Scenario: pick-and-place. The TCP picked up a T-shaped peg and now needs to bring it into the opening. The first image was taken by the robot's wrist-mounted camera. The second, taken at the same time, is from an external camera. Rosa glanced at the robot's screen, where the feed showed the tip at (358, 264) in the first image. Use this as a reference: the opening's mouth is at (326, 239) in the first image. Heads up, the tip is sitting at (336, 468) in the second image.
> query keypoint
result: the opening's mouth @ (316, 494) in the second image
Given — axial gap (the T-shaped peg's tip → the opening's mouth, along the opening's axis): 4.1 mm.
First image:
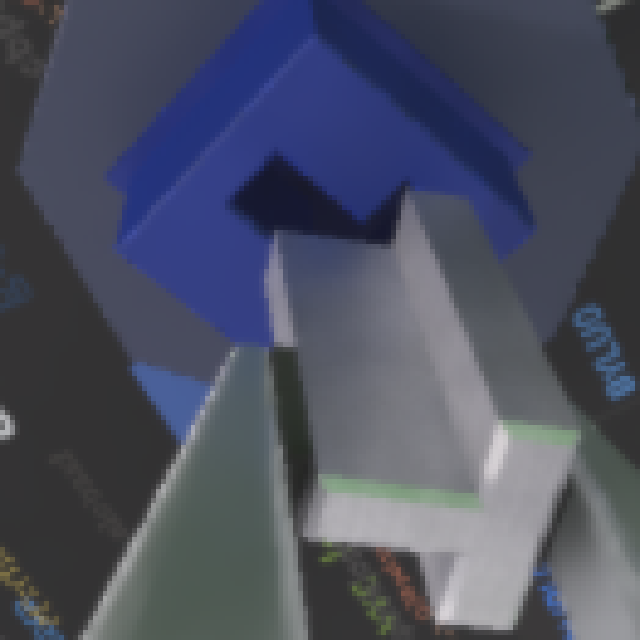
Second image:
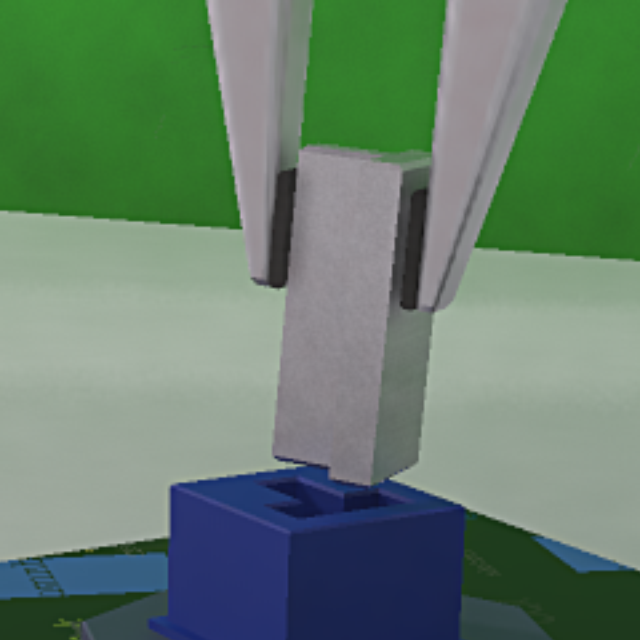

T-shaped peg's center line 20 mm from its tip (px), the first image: (387, 365)
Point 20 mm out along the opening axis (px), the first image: (337, 335)
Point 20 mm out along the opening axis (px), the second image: (320, 351)
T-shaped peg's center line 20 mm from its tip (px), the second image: (349, 325)
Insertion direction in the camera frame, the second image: [-0.01, 0.97, 0.26]
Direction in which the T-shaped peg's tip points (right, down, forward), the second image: [-0.07, 0.96, 0.27]
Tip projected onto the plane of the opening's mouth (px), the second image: (334, 497)
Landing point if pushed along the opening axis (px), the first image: (356, 246)

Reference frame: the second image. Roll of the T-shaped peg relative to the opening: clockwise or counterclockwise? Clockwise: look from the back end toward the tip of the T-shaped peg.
Counterclockwise

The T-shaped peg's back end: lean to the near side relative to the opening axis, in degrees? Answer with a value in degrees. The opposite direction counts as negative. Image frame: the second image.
0

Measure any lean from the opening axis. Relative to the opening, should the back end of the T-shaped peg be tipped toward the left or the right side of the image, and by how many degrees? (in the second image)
Toward the left side, 3 degrees

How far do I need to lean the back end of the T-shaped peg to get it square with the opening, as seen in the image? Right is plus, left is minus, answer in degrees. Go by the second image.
-3°

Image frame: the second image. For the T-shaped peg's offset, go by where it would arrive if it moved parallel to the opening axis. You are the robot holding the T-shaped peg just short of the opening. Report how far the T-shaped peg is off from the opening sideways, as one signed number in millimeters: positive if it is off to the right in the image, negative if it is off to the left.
+3 mm

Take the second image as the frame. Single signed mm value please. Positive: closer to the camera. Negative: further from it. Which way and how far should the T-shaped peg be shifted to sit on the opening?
-1

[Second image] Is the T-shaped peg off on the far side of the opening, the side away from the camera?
No

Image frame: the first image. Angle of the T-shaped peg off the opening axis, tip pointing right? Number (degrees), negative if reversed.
-3
